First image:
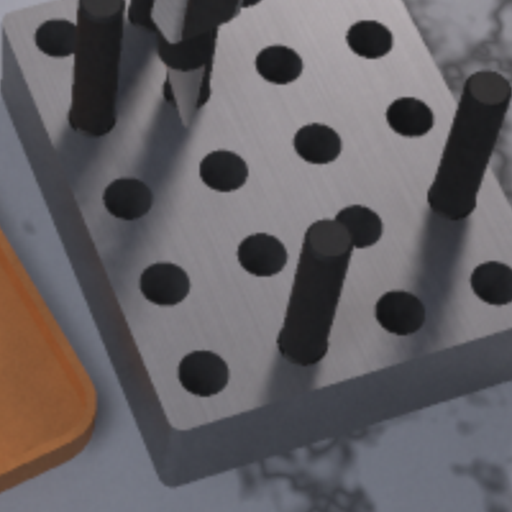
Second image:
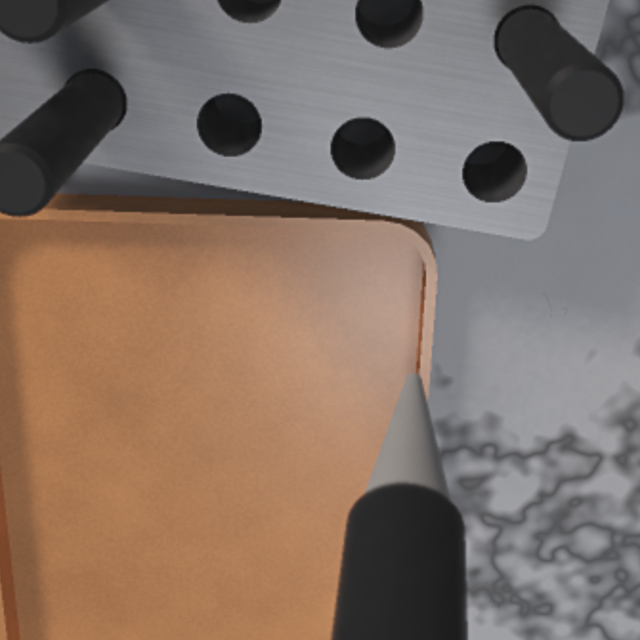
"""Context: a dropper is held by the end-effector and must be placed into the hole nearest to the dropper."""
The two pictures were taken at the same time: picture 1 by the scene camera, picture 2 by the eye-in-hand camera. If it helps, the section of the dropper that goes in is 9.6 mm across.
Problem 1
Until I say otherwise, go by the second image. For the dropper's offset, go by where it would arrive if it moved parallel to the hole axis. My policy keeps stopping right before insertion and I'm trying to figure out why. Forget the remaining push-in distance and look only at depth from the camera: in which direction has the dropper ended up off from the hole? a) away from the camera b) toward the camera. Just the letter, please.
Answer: a
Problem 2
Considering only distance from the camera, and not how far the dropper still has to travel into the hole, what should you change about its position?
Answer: Move it closer to the camera
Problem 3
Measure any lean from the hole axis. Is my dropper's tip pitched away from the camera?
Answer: No.
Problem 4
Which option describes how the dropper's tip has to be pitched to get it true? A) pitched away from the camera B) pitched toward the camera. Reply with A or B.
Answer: A
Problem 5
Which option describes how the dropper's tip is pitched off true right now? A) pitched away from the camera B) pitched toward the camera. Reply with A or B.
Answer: B
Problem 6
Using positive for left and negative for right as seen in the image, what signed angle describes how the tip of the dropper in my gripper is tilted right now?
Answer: -5°
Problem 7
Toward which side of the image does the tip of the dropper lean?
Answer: Right
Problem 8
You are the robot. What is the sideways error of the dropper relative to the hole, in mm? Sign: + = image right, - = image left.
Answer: +5.1 mm
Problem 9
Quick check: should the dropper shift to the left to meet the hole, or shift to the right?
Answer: It should shift to the left.
